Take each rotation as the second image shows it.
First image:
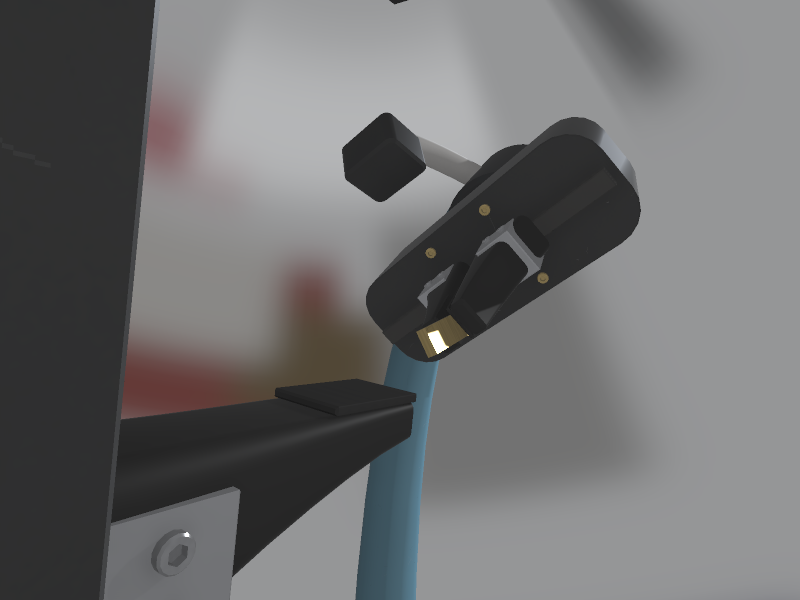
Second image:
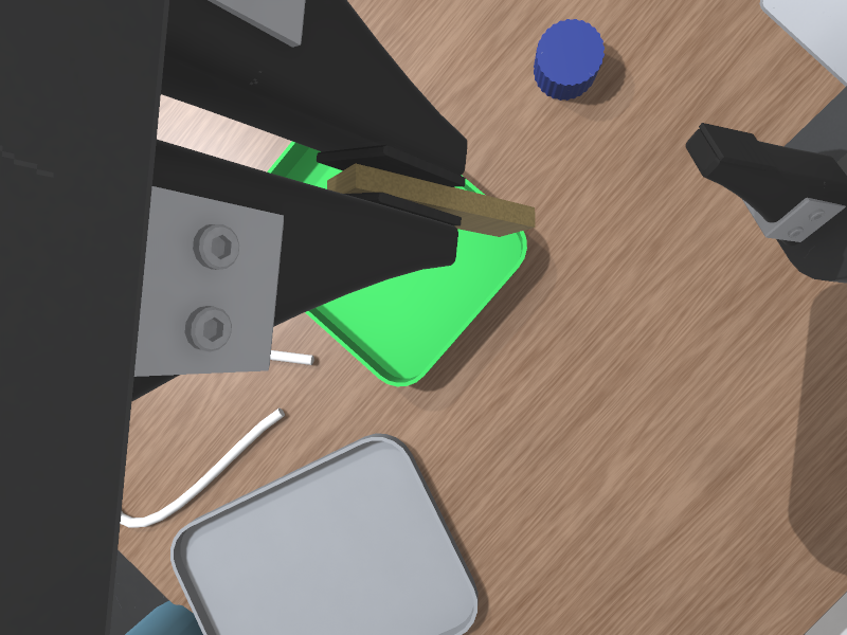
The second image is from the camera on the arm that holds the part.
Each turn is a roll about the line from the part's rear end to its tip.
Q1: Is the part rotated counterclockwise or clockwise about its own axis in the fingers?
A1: counterclockwise
